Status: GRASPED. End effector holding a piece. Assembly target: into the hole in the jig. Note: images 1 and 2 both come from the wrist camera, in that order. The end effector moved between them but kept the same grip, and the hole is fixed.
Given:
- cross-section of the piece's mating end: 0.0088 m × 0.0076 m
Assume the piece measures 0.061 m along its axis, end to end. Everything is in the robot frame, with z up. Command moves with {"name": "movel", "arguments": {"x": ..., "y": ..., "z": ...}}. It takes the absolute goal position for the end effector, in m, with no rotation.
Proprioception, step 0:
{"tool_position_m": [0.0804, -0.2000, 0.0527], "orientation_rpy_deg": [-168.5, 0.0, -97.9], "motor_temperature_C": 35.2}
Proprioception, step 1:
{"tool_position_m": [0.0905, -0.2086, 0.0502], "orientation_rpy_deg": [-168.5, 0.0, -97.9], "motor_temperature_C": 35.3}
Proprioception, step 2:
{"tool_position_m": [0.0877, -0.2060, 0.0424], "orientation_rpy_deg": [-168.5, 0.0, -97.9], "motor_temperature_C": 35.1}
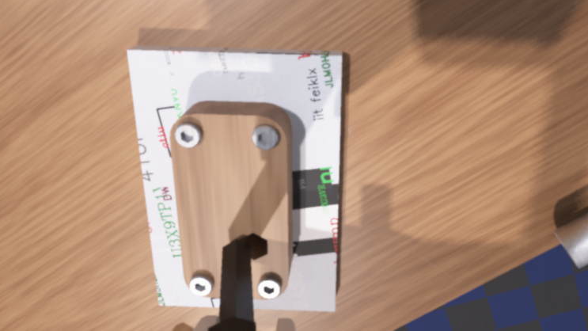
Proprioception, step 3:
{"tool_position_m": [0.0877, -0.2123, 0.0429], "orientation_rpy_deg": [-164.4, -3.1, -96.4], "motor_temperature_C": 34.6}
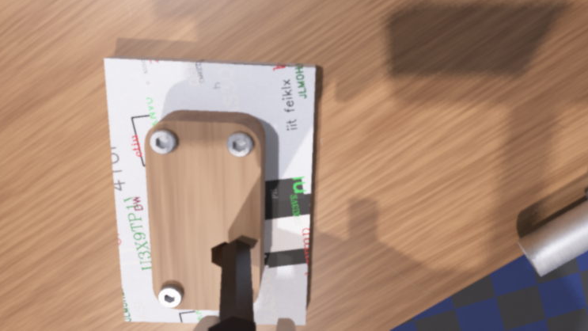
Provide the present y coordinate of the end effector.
-0.2123
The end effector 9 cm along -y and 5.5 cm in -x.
{"name": "movel", "arguments": {"x": 0.0327, "y": -0.3023, "z": 0.0429}}
